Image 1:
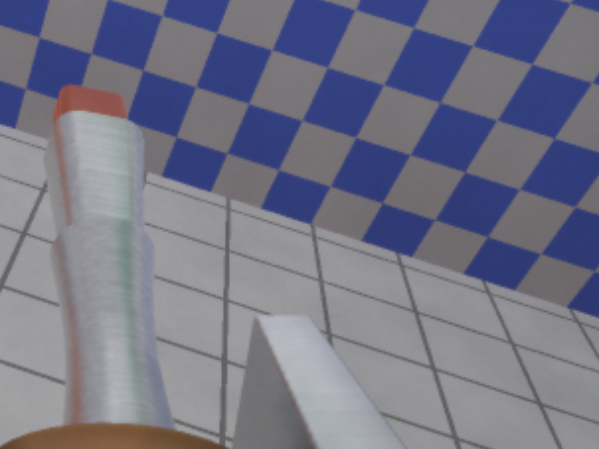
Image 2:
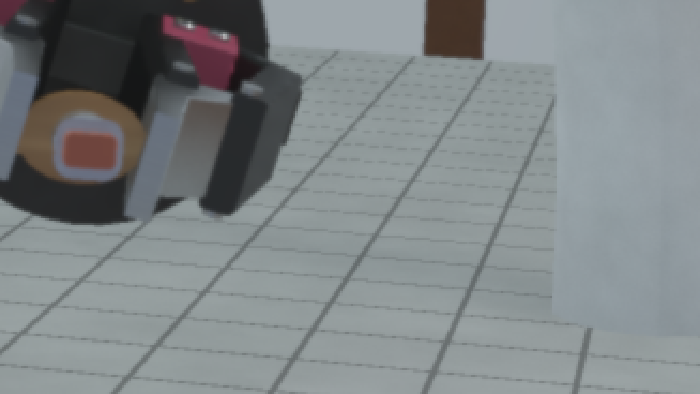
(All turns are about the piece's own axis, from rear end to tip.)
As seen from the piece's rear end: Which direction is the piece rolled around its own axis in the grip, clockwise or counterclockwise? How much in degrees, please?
12 deg clockwise
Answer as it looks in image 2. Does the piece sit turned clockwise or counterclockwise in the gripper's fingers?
counterclockwise
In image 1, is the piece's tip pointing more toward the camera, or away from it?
away
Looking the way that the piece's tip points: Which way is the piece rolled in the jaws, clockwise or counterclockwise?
clockwise
